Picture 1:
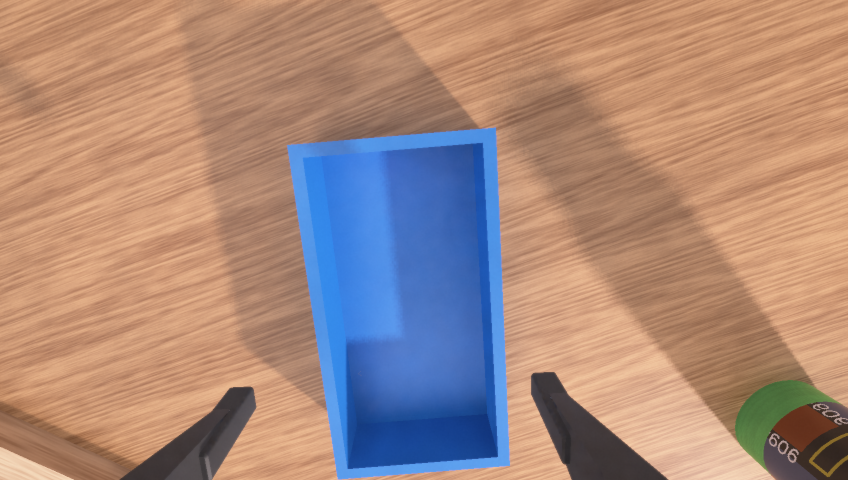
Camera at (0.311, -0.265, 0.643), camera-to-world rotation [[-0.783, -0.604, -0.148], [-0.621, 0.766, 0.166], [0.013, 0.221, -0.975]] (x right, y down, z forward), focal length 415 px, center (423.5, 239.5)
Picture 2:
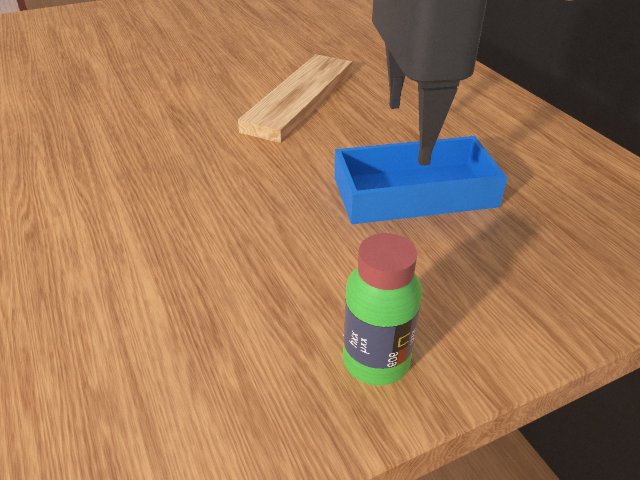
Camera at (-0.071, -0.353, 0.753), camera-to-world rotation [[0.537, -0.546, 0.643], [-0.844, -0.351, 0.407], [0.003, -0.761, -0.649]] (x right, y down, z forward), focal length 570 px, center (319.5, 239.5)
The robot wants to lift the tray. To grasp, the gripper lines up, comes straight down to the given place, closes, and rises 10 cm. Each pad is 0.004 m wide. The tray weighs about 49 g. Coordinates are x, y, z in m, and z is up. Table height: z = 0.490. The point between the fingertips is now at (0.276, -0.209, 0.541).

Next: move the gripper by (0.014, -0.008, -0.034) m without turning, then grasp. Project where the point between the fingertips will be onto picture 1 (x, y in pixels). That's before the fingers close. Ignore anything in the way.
(382, 294)

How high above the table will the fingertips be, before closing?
0.017 m

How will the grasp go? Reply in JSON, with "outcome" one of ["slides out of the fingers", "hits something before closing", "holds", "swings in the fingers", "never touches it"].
{"outcome": "hits something before closing"}

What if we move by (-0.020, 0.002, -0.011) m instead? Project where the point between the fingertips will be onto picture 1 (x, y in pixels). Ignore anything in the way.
(442, 410)

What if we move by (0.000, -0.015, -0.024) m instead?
(425, 314)

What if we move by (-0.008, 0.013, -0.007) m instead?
(389, 425)

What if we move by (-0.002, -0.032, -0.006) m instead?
(471, 299)

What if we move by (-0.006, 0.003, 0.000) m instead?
(403, 411)

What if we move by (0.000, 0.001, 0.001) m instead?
(391, 395)

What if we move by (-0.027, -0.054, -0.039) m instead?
(554, 262)
